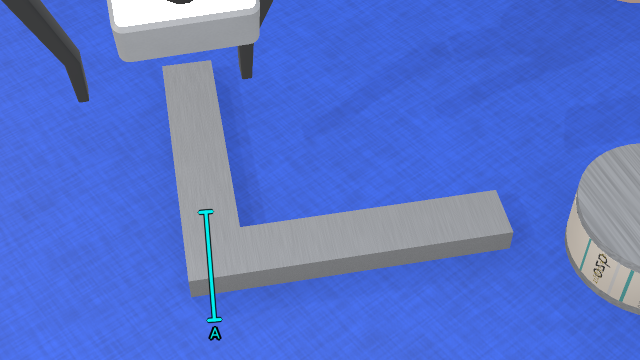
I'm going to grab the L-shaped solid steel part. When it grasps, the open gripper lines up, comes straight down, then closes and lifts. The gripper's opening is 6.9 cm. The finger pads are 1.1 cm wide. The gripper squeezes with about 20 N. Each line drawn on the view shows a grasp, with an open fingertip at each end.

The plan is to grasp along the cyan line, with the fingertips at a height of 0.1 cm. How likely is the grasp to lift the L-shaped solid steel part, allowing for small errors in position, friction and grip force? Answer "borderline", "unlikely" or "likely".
unlikely

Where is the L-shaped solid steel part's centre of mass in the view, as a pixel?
(279, 198)
